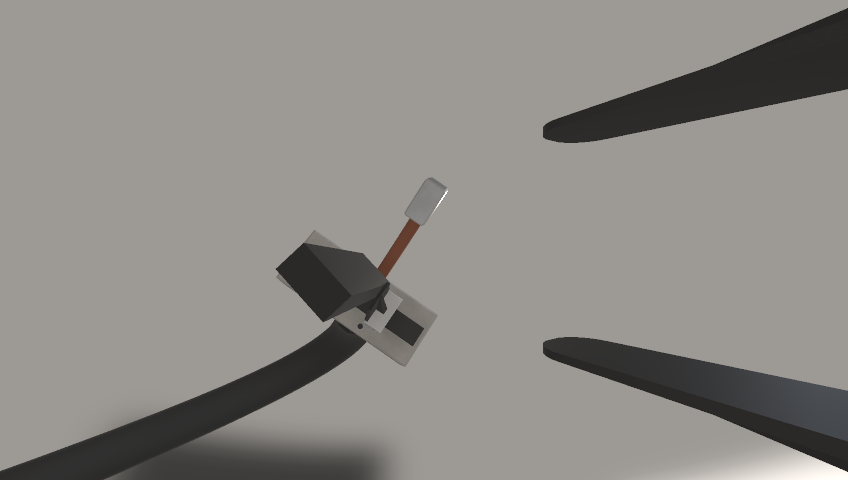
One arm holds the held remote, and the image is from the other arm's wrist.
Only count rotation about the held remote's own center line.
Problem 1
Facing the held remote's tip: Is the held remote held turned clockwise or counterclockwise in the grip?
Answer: Clockwise
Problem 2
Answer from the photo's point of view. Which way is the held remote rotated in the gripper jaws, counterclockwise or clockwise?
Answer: Clockwise
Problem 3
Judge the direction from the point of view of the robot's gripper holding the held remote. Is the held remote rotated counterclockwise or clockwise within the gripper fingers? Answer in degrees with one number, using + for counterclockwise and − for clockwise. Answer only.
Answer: 12
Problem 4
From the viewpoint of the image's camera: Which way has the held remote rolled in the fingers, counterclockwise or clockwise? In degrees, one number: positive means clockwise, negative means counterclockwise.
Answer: 12
